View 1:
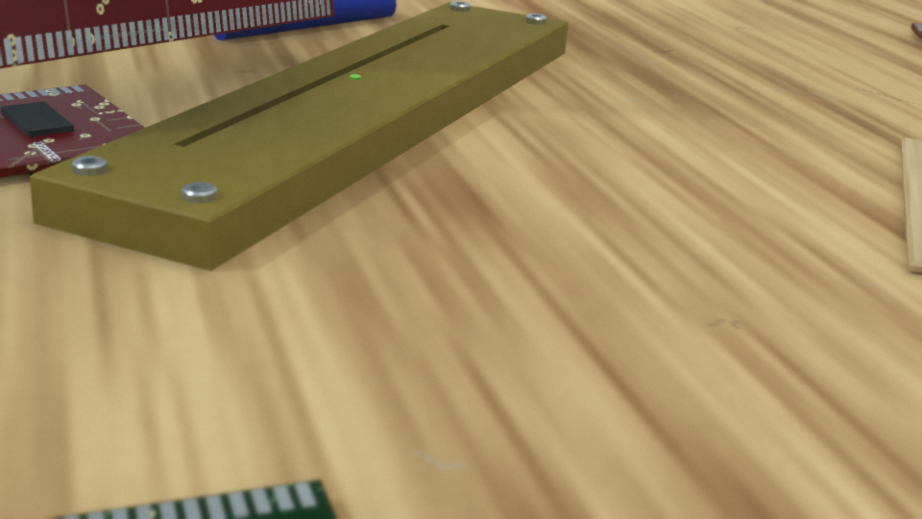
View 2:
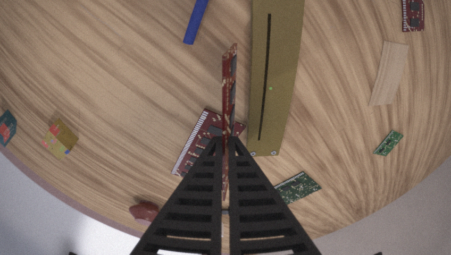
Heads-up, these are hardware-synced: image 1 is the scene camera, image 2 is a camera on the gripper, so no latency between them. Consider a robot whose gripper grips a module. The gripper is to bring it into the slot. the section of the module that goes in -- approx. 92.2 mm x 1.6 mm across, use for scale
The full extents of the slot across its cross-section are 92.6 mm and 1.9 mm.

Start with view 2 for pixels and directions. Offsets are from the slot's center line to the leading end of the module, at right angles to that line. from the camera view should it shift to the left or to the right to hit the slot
to the right

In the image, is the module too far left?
Yes

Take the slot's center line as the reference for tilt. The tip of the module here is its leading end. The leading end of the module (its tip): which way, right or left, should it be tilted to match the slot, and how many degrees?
Left, 8°

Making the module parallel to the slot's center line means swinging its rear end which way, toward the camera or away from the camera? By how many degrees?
8 deg away

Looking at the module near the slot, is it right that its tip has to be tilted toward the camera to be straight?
Yes

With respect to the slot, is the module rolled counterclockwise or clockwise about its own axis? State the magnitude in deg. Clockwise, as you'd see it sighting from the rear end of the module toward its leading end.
2 deg clockwise

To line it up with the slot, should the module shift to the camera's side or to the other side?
the camera's side

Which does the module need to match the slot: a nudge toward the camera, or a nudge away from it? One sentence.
It needs a nudge toward the camera.
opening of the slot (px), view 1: (336, 74)
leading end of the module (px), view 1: (185, 38)
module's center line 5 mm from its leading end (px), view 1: (182, 8)
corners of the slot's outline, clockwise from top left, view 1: (180, 140), (438, 26), (446, 27), (191, 143)
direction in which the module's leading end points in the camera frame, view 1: [0.05, 0.96, 0.26]
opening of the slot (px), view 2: (264, 88)
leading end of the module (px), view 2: (233, 115)
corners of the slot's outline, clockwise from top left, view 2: (267, 16), (271, 17), (260, 138), (257, 138)
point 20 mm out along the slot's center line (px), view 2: (271, 105)
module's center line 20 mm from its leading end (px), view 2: (228, 133)
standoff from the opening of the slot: 6.4 mm
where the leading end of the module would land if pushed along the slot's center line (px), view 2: (233, 109)
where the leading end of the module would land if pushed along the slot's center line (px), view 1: (186, 75)

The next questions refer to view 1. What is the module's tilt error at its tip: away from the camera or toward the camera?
The tip is off by 10° toward the camera.

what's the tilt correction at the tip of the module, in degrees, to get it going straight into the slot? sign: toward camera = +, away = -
-10°

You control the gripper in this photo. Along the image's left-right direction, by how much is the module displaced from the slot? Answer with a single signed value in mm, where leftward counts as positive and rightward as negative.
+25.7 mm

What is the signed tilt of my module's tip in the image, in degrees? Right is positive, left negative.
5°

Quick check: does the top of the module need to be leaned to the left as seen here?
No.
